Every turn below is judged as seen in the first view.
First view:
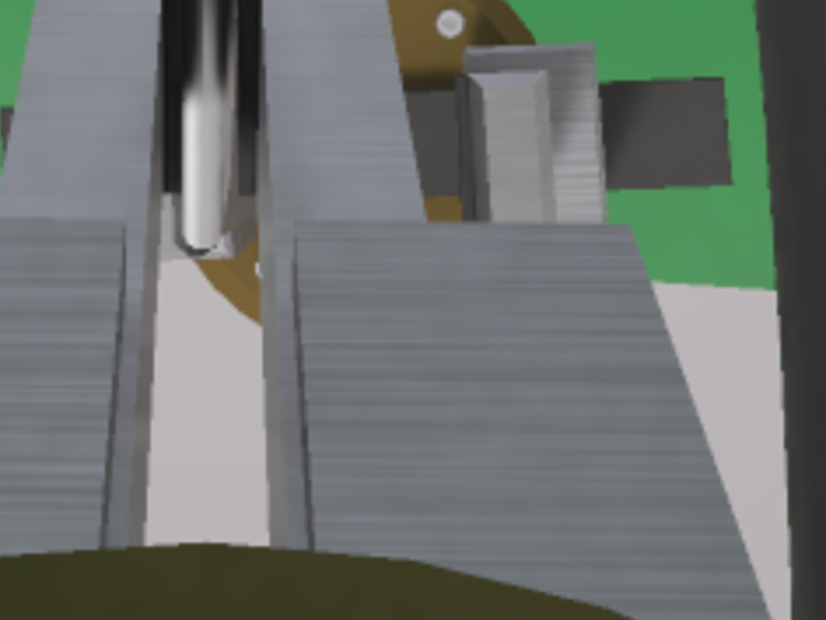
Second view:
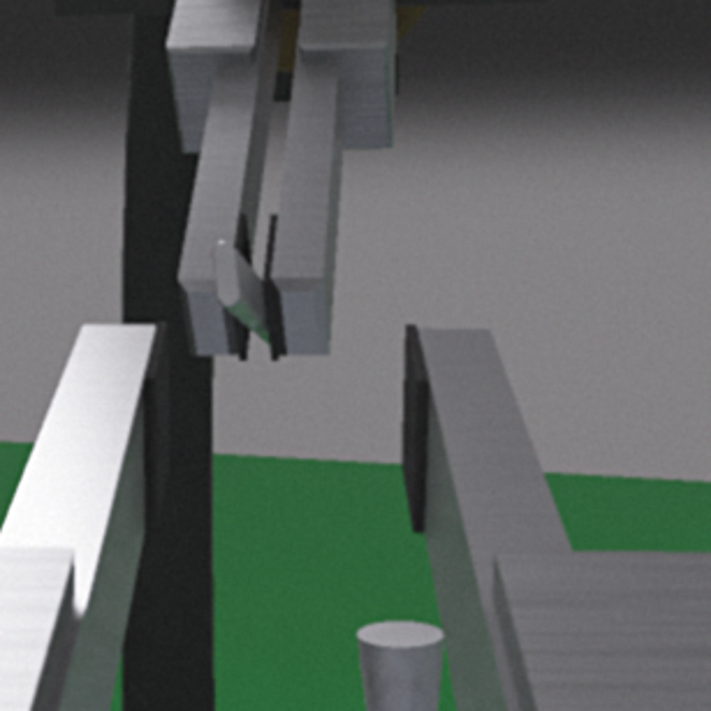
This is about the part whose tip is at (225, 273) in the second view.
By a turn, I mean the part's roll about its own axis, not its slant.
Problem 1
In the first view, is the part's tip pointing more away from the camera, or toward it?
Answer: away

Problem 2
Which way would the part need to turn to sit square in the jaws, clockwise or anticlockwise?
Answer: anticlockwise

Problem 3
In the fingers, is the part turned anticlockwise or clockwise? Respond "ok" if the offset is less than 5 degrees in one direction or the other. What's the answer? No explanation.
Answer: clockwise
